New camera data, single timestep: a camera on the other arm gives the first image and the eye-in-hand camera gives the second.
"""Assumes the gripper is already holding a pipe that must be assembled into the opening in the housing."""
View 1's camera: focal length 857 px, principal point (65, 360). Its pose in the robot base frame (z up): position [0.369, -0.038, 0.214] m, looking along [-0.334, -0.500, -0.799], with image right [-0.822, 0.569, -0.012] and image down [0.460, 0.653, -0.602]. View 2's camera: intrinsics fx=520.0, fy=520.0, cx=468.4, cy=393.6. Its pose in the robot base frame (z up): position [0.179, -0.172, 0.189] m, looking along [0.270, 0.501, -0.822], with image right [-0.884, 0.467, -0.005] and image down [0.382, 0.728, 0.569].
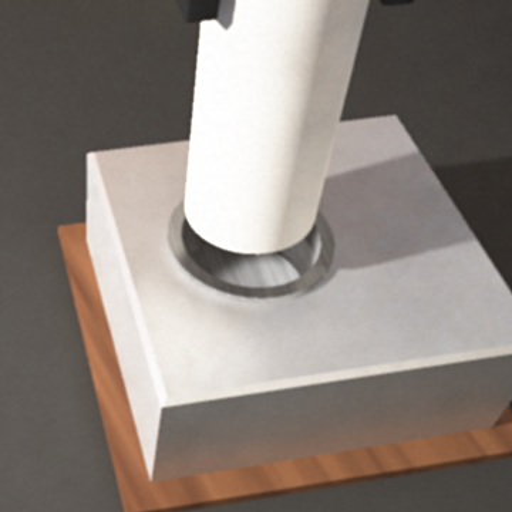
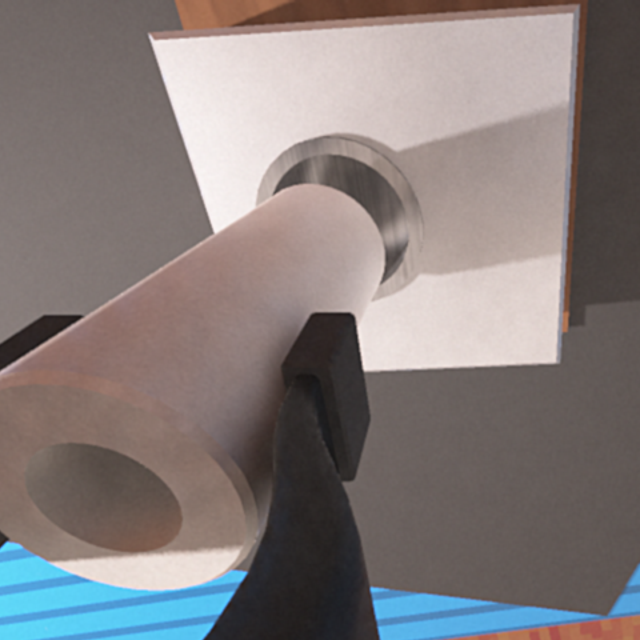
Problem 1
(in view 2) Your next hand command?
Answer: Move the pipe 2.8 mm right and 2.3 mm toward the top of the picture. Then push it straight in.
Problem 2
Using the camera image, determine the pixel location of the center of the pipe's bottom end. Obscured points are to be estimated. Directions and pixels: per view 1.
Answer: (249, 208)
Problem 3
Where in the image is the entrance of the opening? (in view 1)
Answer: (250, 235)
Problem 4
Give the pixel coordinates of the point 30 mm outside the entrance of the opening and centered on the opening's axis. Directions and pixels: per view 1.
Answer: (269, 149)
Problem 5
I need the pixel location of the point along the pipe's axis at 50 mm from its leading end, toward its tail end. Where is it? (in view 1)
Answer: (278, 32)
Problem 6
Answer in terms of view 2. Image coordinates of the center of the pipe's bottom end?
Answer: (320, 252)
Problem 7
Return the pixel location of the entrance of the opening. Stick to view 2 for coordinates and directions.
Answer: (340, 228)
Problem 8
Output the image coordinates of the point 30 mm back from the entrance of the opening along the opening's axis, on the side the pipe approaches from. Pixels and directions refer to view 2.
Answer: (312, 269)
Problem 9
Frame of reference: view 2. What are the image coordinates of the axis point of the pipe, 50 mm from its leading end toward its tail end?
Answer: (244, 340)
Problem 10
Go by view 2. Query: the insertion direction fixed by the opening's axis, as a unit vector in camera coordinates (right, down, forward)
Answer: [0.01, -0.57, 0.82]
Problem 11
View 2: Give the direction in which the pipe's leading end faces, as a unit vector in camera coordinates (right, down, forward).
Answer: [0.03, -0.54, 0.84]
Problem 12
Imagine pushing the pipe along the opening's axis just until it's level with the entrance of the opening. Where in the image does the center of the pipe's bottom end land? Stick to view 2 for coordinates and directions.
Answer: (331, 236)
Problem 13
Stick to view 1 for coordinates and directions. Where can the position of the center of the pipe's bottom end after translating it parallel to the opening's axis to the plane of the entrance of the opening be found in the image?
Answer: (242, 242)
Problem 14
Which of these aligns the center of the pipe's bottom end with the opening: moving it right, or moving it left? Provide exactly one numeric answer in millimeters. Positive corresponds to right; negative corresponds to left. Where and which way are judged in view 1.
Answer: +1.7
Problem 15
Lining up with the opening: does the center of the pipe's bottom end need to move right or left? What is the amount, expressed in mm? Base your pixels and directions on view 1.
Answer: Right, 1.7 mm
